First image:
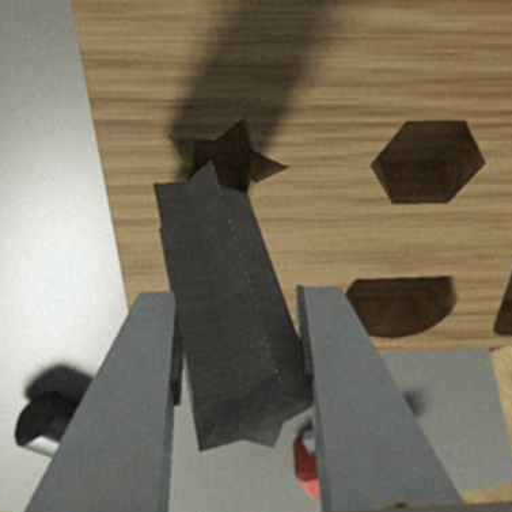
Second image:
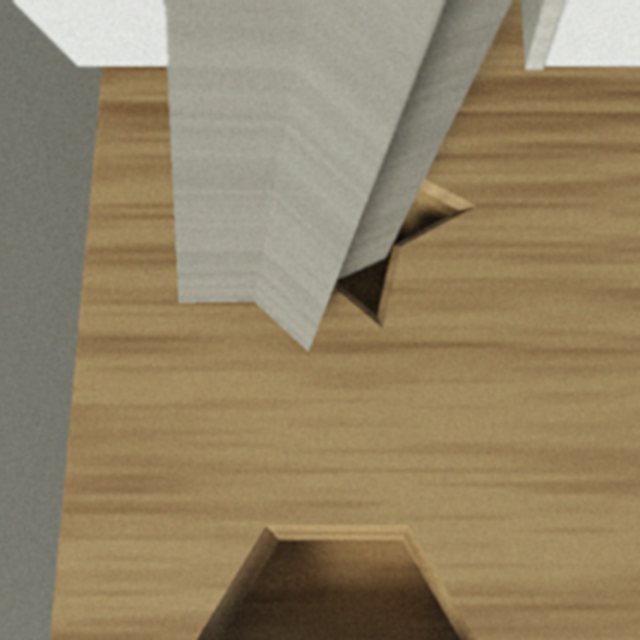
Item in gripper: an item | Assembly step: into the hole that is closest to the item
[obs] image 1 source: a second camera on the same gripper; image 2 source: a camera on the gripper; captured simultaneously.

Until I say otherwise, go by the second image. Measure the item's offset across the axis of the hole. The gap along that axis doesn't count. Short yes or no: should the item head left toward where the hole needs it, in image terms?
No

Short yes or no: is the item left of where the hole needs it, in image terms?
Yes

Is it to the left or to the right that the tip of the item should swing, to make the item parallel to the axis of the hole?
right

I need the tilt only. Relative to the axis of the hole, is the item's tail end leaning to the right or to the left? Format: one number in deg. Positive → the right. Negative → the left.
+11

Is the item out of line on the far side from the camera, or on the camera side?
On the camera side, 6 mm.

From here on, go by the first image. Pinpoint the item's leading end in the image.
[197, 201]

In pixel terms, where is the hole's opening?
[225, 167]

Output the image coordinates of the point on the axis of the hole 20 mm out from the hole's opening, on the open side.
[225, 226]

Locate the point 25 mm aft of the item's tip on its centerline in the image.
[217, 278]

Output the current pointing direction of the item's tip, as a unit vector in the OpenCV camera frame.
[-0.28, -0.62, 0.74]

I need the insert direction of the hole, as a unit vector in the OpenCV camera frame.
[-0.09, -0.64, 0.76]

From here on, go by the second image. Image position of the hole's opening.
[339, 206]

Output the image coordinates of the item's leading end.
[275, 247]

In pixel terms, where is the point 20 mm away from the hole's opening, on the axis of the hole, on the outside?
[333, 92]

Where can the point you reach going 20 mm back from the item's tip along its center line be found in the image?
[297, 138]

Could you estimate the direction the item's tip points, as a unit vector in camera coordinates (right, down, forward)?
[-0.19, 0.26, 0.95]

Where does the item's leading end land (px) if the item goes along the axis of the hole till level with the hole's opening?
[279, 262]

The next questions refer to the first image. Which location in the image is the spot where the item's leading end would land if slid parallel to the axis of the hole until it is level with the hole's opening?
[198, 191]

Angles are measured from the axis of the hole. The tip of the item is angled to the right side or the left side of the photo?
It is angled to the left side.

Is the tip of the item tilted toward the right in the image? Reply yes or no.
no
